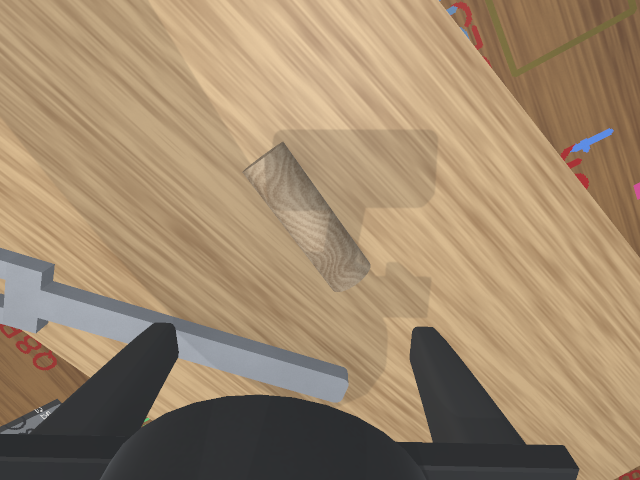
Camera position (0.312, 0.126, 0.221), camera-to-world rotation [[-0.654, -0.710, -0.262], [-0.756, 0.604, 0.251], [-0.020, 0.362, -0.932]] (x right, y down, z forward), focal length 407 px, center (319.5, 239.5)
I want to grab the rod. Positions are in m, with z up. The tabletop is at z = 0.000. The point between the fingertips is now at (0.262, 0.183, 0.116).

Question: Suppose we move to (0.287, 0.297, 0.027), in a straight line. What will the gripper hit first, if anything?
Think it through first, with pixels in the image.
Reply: Path of the gripper's tip: (293, 342) to (128, 329)
Height above the table: 0.116 m to 0.027 m
Nothing is in the way.
Answer: Nothing

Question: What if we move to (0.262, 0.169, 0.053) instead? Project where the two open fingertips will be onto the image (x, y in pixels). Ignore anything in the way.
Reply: (248, 238) and (410, 240)

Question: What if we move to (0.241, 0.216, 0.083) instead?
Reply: (191, 368) and (362, 371)

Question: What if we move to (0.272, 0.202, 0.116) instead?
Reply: (113, 352) and (342, 356)

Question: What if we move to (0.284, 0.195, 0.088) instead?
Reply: (136, 274) and (332, 277)

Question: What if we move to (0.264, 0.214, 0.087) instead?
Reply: (147, 336) and (330, 339)

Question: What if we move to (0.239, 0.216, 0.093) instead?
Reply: (187, 388) and (368, 391)

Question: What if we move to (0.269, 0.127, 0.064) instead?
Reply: (306, 172) and (492, 174)
